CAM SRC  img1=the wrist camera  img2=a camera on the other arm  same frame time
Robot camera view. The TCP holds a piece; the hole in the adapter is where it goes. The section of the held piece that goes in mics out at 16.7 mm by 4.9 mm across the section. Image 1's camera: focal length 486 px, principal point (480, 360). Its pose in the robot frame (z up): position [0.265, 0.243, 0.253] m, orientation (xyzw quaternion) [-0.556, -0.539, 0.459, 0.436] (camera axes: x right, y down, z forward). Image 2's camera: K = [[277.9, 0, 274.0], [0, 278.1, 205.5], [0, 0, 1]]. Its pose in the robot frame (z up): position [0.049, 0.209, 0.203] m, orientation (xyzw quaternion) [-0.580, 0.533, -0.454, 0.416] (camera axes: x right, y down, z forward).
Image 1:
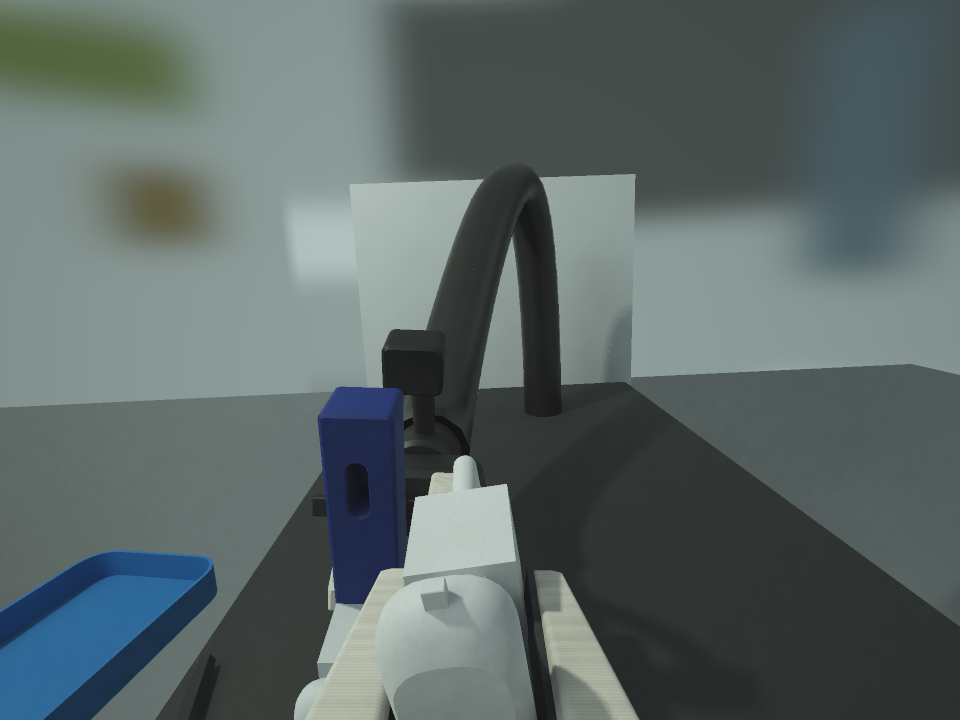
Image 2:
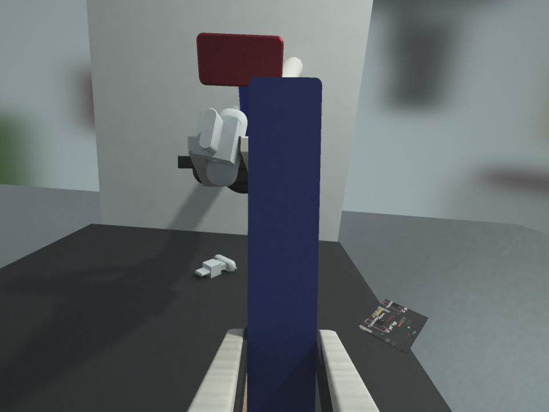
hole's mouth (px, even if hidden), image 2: (284, 169)
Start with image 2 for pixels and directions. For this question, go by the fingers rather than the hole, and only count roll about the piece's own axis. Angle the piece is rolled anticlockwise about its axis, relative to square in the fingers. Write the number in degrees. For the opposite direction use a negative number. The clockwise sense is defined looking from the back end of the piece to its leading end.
11
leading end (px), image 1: (469, 485)
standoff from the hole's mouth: 19.5 mm
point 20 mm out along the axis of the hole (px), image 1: (338, 544)
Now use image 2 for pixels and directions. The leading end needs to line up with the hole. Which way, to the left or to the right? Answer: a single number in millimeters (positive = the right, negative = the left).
30.2
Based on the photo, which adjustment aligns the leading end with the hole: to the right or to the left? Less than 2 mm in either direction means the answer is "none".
right
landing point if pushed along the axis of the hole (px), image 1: (470, 439)
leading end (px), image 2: (207, 128)
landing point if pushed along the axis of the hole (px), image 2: (193, 116)
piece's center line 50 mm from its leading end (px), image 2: (227, 148)
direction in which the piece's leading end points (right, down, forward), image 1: [-0.02, -0.38, 0.92]
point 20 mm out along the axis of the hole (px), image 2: (282, 172)
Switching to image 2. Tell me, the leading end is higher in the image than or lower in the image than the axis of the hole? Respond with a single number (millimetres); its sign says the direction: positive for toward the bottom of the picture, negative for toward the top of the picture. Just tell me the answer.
-17.6
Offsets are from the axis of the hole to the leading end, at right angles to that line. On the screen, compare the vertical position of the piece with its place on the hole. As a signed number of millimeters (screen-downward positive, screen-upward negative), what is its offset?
-17.6 mm
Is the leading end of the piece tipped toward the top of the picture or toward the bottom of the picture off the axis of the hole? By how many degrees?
up, 1°
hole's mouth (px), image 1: (357, 491)
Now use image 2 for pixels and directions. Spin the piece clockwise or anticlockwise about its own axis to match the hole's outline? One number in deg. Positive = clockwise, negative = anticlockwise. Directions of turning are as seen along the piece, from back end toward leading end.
11
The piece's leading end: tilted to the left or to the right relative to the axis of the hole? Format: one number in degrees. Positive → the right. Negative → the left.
1
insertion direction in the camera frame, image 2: [-0.01, 0.06, -1.00]
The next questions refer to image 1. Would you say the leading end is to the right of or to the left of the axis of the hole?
right
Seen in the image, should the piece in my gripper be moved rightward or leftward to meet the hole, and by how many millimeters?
Leftward, 26.5 mm
